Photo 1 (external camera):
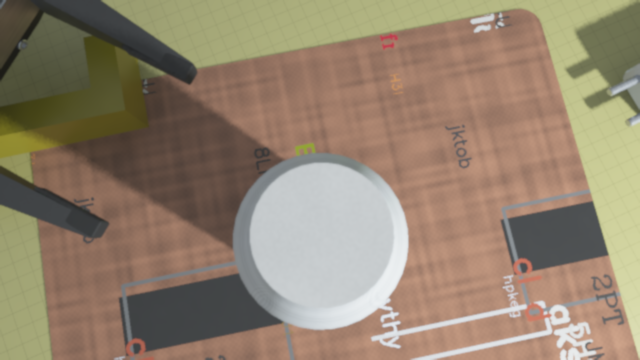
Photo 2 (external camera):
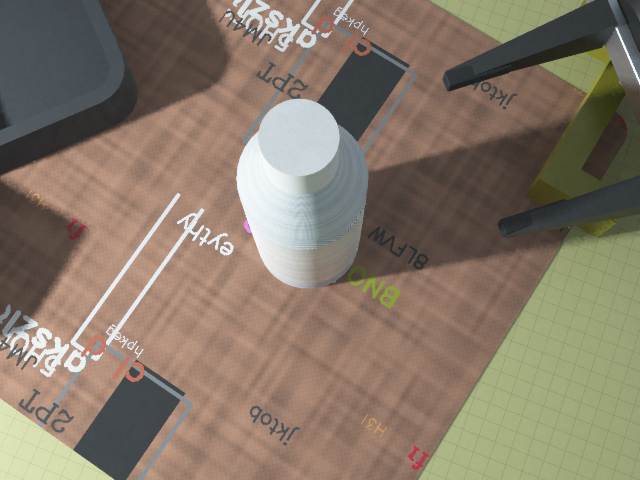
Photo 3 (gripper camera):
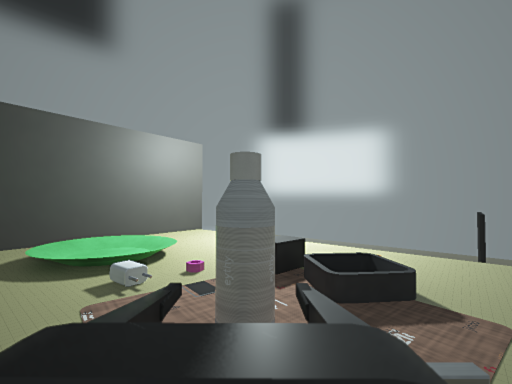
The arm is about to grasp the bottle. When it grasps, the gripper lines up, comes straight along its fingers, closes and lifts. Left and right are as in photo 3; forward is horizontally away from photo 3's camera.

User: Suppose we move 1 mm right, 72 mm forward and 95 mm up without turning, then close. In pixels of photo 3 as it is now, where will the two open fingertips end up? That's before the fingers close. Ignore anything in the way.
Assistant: (208, 149) and (283, 149)

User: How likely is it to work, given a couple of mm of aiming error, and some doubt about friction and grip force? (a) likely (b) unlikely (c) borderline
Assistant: b
